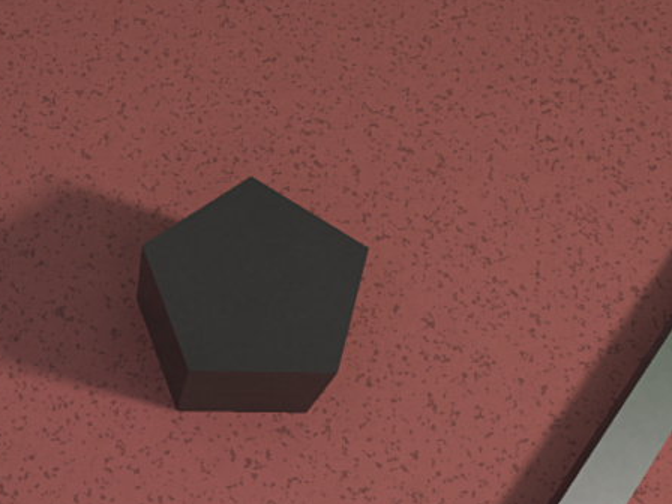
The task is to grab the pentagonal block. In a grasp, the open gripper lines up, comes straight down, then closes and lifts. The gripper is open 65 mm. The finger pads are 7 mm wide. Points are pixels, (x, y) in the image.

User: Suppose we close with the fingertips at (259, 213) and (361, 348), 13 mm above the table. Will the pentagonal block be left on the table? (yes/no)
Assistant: yes
